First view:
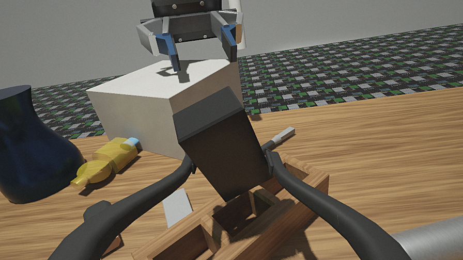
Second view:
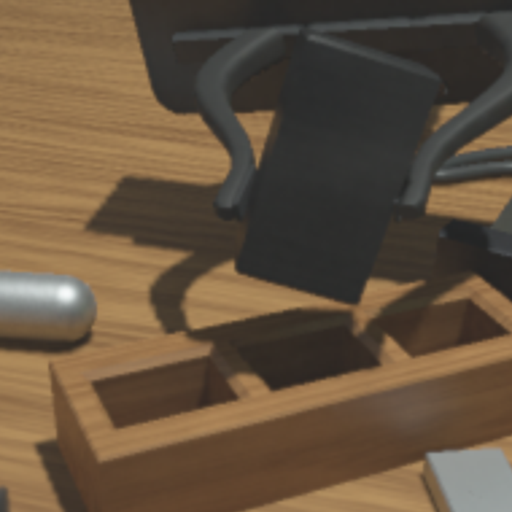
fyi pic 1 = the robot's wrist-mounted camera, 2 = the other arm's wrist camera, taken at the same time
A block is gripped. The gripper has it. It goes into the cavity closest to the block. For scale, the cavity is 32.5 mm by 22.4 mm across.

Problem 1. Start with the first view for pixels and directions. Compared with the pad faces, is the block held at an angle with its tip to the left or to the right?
right
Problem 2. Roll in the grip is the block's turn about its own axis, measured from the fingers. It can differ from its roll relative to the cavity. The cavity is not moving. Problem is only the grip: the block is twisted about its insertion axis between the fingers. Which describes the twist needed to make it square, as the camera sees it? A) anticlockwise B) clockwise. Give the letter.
B
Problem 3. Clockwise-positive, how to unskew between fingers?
+20°
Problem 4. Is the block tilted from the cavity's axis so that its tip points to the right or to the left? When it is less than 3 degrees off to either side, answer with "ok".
right
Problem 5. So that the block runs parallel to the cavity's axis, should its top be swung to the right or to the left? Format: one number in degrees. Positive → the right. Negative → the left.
13
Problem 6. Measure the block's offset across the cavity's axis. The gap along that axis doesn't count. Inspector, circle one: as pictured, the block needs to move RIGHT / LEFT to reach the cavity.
Left
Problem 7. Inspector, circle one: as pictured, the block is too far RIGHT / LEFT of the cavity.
Right
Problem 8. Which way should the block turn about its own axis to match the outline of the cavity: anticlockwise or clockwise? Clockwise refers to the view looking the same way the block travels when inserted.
anticlockwise
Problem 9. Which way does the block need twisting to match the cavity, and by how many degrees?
Counterclockwise, 24°
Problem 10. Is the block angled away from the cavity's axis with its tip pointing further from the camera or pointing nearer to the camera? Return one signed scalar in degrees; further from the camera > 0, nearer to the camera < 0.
14
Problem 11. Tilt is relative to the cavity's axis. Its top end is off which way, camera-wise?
Toward the camera.
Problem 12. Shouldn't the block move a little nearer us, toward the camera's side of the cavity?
Yes
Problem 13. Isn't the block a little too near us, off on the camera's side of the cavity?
No
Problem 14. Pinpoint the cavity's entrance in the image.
(240, 208)
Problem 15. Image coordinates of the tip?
(243, 177)
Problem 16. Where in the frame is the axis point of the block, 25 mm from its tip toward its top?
(229, 152)
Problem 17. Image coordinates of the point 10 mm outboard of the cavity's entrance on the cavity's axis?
(238, 197)
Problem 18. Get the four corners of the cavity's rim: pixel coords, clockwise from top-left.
(210, 213), (247, 187), (271, 203), (232, 235)
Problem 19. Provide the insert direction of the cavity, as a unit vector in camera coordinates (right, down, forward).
[0.15, 0.86, 0.48]
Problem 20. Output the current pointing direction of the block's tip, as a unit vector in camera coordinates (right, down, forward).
[0.35, 0.66, 0.66]
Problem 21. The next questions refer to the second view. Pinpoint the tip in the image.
(293, 277)
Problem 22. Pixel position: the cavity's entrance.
(310, 351)
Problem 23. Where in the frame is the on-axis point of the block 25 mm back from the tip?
(325, 182)
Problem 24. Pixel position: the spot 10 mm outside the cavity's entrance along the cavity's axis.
(312, 318)
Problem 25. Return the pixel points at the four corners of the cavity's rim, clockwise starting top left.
(237, 342), (345, 318), (385, 360), (272, 387)
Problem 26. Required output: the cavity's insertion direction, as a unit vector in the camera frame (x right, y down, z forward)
[-0.02, 0.81, 0.58]
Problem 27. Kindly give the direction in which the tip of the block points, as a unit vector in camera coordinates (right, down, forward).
[-0.29, 0.87, 0.39]
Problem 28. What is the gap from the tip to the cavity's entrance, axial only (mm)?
23
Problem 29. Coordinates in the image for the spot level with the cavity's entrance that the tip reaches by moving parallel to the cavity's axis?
(289, 355)
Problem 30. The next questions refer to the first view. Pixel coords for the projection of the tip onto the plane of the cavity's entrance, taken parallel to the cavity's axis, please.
(248, 203)
